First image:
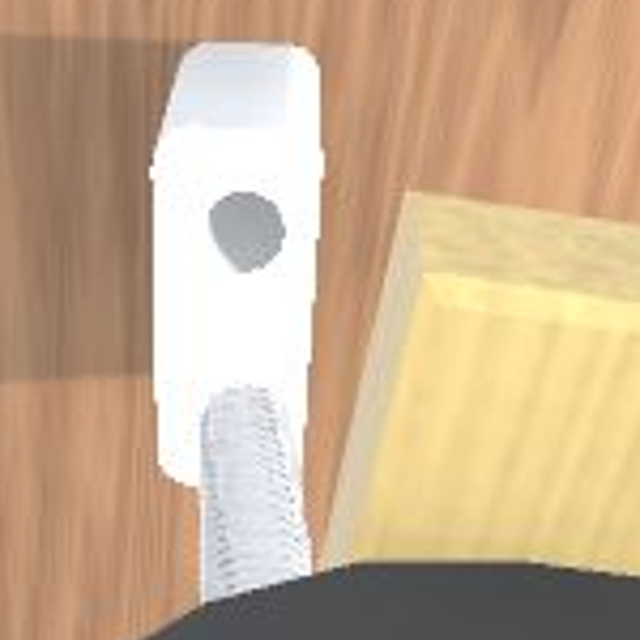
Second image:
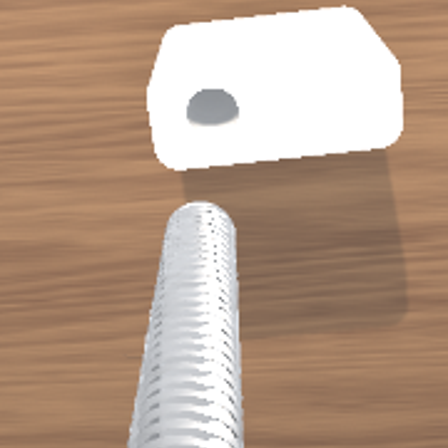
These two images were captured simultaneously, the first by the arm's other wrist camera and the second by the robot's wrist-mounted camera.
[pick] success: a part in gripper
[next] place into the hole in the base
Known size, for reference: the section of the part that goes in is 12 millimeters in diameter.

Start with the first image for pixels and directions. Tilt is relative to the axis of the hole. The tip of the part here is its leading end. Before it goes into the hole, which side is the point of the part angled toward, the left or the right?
It's angled toward the left.
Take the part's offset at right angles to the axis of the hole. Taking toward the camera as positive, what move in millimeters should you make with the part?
-1.0 mm
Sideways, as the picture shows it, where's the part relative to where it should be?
Too far right
